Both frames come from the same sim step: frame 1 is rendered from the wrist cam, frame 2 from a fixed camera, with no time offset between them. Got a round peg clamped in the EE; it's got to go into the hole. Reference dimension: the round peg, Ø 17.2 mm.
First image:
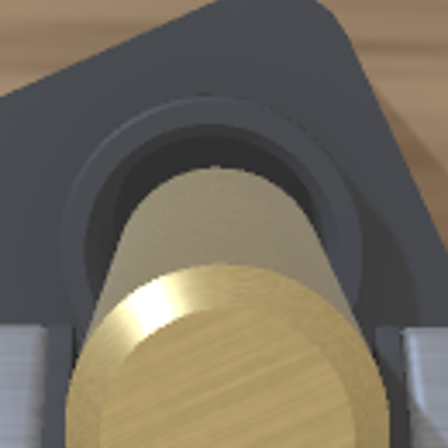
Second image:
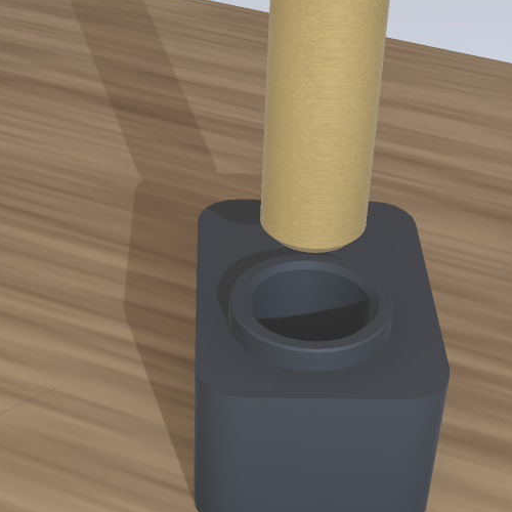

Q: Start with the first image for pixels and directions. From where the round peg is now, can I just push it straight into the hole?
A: Yes. It's lined up and straight, so guide it straight in.
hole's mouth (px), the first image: (211, 252)
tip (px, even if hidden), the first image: (218, 269)
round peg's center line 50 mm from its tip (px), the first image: (224, 389)
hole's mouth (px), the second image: (311, 299)
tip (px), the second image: (312, 231)
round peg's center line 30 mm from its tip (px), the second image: (325, 58)
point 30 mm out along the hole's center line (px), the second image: (323, 143)
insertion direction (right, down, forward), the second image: [-0.03, 0.78, 0.63]
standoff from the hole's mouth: 13.7 mm
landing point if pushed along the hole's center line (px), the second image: (307, 298)
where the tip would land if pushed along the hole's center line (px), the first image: (219, 252)
